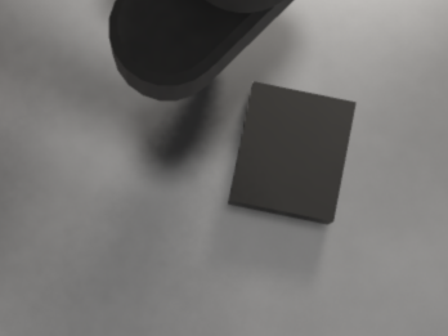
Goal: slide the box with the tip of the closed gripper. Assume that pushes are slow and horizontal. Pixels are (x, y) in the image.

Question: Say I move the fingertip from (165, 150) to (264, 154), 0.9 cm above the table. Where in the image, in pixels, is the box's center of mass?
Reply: (291, 153)

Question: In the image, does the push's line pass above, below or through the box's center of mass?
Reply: Through it

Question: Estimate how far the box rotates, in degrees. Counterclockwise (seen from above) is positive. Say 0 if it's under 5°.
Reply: 0
